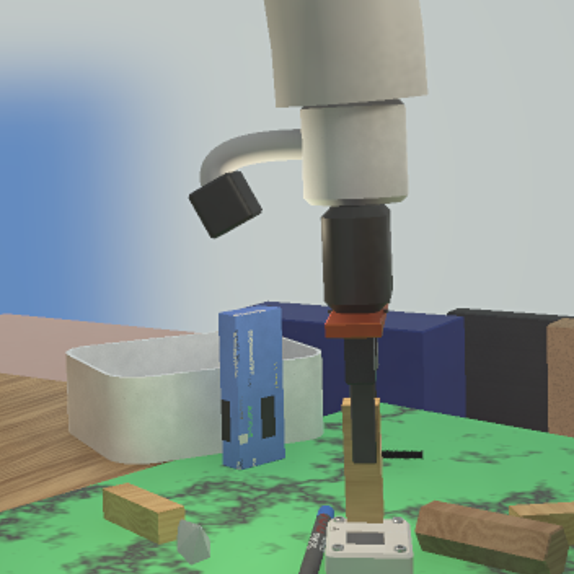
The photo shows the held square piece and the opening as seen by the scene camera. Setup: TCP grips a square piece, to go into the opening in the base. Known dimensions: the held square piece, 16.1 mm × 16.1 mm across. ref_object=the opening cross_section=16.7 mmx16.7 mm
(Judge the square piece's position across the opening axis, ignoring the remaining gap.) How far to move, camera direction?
4.3 mm toward the camera.
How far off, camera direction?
4.3 mm too far from the camera.
